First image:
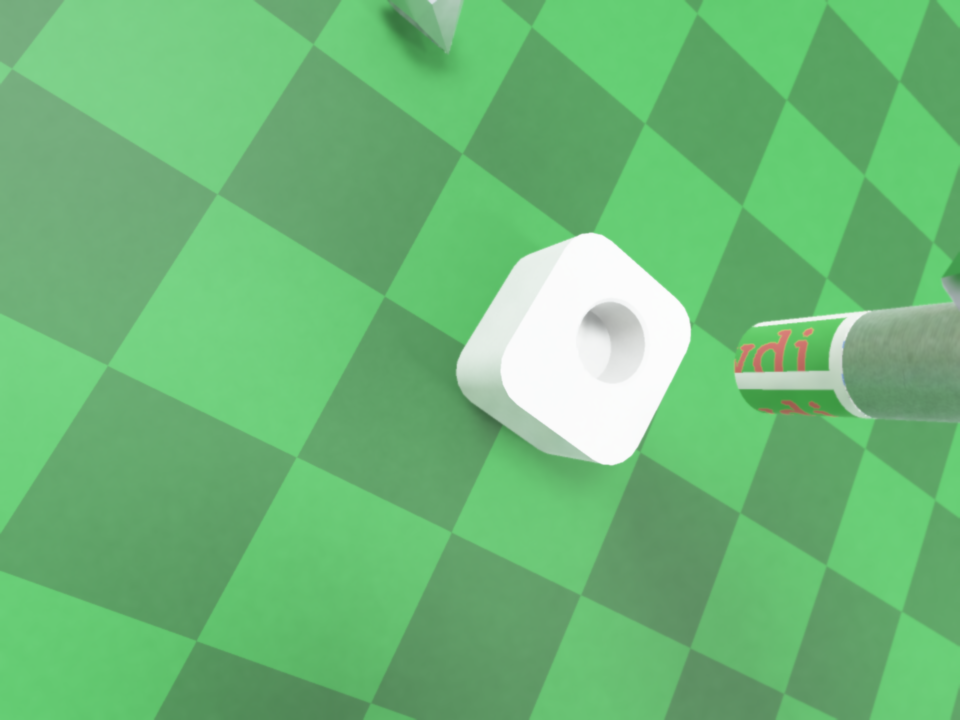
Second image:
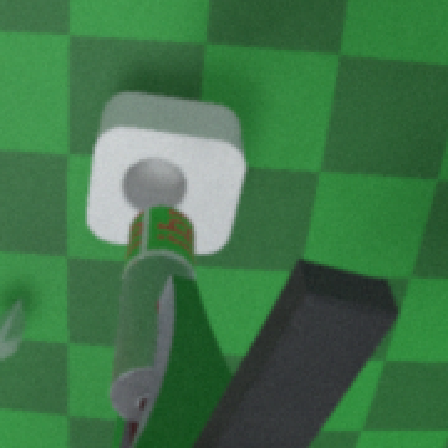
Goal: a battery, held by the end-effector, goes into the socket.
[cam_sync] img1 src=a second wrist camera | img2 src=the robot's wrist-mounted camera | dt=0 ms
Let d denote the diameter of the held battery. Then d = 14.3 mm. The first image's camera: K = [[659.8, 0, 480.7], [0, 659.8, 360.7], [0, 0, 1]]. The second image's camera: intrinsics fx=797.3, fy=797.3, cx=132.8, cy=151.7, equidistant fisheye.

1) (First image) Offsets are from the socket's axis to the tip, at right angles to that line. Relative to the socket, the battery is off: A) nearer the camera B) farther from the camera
B
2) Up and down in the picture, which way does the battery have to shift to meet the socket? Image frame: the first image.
Up
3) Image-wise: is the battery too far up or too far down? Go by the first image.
Too far down
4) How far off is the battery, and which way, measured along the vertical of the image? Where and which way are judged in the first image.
6.1 mm toward the bottom
